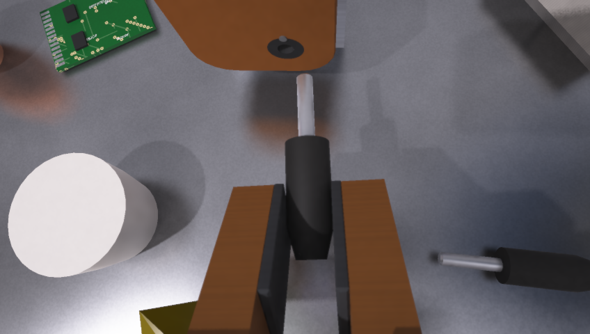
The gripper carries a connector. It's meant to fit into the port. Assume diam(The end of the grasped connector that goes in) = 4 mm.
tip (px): [304, 75]
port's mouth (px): [285, 48]
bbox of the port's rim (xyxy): [277, 44, 293, 53]
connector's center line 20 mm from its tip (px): [307, 151]
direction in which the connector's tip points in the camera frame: [-0.03, -0.97, 0.26]
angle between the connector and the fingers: 39 degrees
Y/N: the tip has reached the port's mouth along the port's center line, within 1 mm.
no
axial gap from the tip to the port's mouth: 10 mm
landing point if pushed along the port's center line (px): [306, 41]
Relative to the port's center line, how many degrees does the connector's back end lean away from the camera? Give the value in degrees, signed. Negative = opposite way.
-3
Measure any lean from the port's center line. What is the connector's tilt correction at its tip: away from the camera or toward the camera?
The tip needs 3° toward the camera.
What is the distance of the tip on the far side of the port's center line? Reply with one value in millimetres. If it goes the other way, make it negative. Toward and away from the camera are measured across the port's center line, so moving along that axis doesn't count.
-4
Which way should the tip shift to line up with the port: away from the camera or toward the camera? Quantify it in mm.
away, 4 mm
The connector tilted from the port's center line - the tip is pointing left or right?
left
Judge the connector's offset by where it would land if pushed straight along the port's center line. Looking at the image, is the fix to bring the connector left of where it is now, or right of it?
The fix is to bring it left.
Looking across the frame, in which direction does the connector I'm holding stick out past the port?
To the right.
